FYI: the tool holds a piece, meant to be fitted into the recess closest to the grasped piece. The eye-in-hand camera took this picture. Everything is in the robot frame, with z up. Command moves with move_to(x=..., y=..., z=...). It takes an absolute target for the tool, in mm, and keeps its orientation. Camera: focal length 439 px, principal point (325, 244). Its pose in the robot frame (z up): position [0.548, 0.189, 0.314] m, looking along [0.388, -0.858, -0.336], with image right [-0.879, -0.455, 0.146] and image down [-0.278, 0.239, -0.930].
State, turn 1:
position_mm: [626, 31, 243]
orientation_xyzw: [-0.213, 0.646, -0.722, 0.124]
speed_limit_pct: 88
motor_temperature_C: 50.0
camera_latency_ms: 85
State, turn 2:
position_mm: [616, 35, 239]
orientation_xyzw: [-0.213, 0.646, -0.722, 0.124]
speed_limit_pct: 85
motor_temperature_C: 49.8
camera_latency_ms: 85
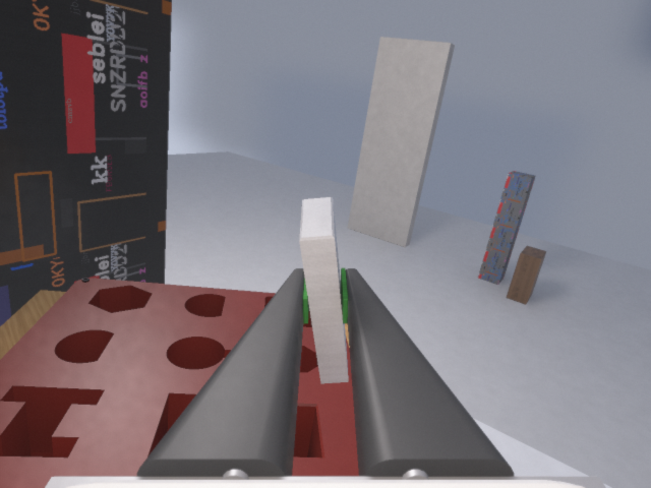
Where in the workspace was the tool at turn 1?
[626, 31, 243]
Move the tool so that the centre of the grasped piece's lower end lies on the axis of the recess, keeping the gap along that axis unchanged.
move_to(x=623, y=42, z=239)
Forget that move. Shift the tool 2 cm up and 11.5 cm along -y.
move_to(x=616, y=-80, z=259)
